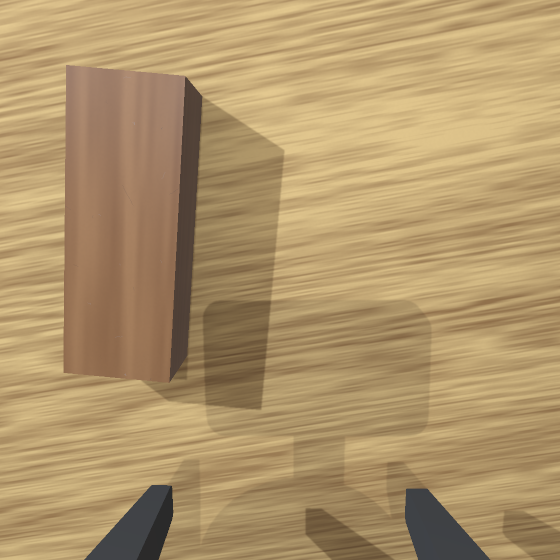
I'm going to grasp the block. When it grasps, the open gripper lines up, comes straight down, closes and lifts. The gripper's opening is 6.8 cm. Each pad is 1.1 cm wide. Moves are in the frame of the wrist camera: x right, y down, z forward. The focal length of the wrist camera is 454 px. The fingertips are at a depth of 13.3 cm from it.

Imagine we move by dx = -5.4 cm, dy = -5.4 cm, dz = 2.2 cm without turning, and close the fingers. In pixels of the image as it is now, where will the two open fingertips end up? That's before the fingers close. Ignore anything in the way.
(31, 312) and (229, 313)

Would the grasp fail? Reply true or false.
false

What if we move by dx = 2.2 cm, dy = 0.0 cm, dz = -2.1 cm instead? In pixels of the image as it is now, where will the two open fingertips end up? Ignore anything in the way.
(239, 540) and (518, 544)

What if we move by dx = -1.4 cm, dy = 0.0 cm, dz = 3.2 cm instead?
(156, 456) and (343, 458)

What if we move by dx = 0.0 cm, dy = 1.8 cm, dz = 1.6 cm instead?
(183, 531) and (392, 534)

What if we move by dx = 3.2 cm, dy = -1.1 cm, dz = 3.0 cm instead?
(281, 427) and (472, 429)
